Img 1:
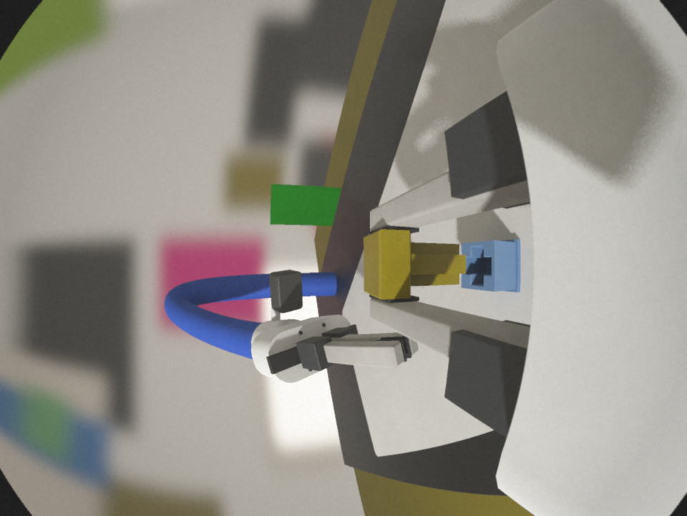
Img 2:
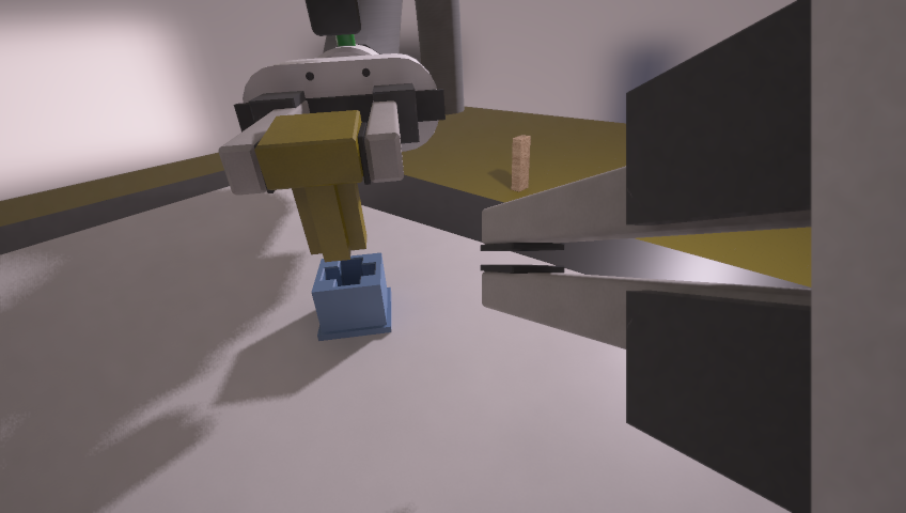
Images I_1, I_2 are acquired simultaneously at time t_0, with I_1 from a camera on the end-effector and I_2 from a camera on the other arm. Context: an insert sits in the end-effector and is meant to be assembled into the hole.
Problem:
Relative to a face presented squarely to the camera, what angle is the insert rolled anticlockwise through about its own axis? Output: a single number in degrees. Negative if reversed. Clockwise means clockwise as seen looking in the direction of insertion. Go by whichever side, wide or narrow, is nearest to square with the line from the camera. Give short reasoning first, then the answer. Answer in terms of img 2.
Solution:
Across its tip, its midline runs from (312, 247) to (366, 242)
Square to the camera, that would run from (312, 250) to (366, 239)
So it's rolled about 12° clockwise
Answer: -12
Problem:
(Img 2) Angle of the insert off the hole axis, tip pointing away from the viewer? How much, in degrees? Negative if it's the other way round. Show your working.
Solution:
Tip at (339, 245)
50 mm back along its center line: (315, 142)
If it were straight, that would be at (317, 138)
The difference has a component of 3.3 px toward the viewer
At about 0.54 px/mm, that's 3.3 / 0.54 = 6.1 mm
Its back end leans asin(6.1 / 50) = 7° that way, so its tip points away from the viewer
Answer: 7
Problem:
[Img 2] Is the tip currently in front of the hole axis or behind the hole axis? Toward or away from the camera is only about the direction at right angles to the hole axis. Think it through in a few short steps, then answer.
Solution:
Img 2: tip at (339, 245), hole at (349, 271)
Img 1: tip at (454, 264), hole at (477, 265)
Let g be the gap along the axis, d the offset away from img 2's camera, and s the offset to the right in img 2
s ≈ -1.8 mm
In img 2 it looks 12.9 mm out along the axis: 0.87 g + 0.49 d = 12.9
In img 1 it looks 14.8 mm out along the axis: 0.69 g - 0.71 d - 0.13 s = 14.8
Solving: g = 17.0 mm, d = -3.9 mm
Answer: In front
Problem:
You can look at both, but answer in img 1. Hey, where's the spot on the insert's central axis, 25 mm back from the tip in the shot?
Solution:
(420, 264)
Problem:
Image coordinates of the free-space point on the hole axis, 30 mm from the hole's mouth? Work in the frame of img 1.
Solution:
(443, 265)
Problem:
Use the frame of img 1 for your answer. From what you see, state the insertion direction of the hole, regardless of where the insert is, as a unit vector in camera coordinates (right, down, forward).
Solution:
[0.95, 0.00, 0.30]
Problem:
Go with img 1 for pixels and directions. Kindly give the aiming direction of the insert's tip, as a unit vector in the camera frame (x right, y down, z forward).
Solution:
[0.98, 0.00, 0.18]
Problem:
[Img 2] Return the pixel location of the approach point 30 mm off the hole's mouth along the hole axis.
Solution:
(337, 216)
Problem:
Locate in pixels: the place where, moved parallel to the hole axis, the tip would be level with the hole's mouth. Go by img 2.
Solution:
(346, 275)
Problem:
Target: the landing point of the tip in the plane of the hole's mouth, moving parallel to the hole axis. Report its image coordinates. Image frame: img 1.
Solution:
(472, 264)
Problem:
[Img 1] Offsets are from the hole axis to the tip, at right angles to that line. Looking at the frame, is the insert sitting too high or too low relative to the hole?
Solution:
Too high
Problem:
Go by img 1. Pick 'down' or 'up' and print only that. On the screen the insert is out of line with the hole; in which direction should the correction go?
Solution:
down
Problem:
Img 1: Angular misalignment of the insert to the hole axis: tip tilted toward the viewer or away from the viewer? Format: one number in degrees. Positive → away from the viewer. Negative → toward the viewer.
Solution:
-7
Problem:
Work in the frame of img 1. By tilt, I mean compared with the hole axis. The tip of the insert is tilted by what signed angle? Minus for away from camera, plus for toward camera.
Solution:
+7°
